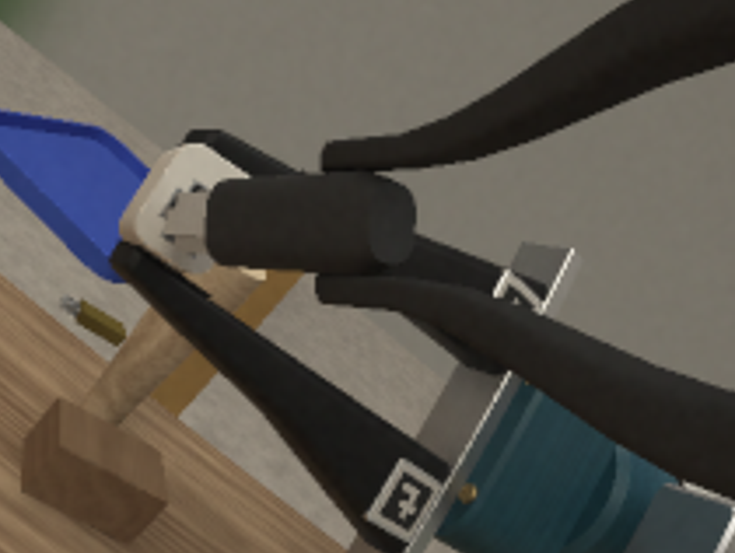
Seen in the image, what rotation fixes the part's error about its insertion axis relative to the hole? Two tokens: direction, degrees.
clockwise 30.0
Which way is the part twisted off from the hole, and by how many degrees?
Counterclockwise, 30.0°
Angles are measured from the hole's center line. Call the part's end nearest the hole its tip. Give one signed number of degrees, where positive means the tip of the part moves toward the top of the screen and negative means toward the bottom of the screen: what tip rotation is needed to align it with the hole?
-2.1
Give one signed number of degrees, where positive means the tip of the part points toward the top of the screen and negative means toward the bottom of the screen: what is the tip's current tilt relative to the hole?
2.1
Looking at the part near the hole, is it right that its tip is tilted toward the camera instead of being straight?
Yes
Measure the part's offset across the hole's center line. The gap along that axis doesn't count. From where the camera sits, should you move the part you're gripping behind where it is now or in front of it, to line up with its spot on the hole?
Behind
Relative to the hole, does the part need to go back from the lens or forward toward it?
Back from the lens, 1.9 mm.
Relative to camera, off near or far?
Near
